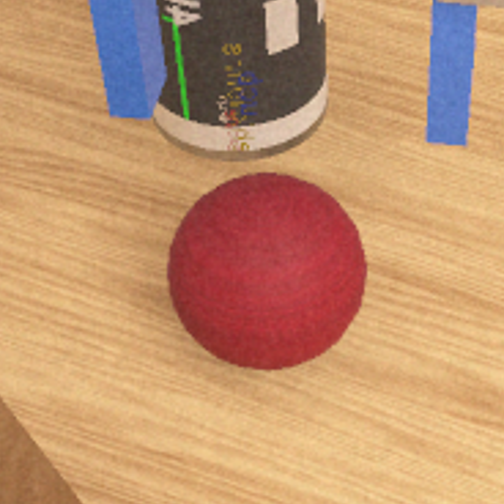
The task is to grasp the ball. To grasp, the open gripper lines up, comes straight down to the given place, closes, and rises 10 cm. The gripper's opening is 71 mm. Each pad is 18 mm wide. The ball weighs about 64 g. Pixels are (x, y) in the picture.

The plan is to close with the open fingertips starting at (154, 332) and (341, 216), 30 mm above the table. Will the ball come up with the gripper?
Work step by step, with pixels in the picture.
Way in: clear.
The fingers overlap it by 29 mm from their tips.
Width at the pads: 58 mm
Once gripped, the pads press on it about 5° from head-on.
Weight: about 64 g
Center of mass: (268, 271), 3 mm horizontally from the middle of where it's gripped
The pads can hold that.
Answer: Yes
